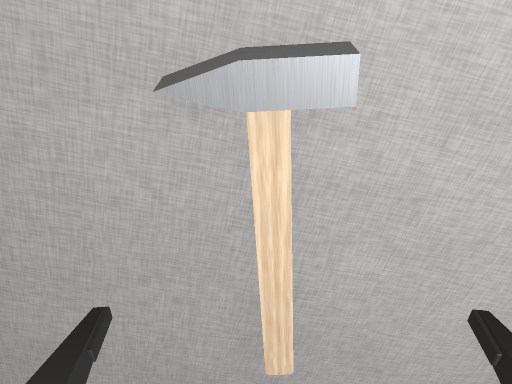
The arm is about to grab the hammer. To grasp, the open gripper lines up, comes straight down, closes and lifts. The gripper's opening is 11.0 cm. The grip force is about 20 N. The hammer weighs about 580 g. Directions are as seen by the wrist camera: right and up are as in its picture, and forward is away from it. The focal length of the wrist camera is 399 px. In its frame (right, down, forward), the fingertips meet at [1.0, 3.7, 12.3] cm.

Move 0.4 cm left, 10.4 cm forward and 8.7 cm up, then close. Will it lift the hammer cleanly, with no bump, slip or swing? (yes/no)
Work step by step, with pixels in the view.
Open fingertips: [170, 104] and [364, 105]
Their height above the table: 1.5 cm
Way in: clear.
The fingers overlap it by 1.2 cm from their tips.
Width at the pads: 2.4 cm
Once gripped, the pads press on it head-on.
Weight: about 580 g
Center of mass: [273, 109], 0.5 cm horizontally from the middle of where it's gripped
The pads can hold that.
Answer: yes
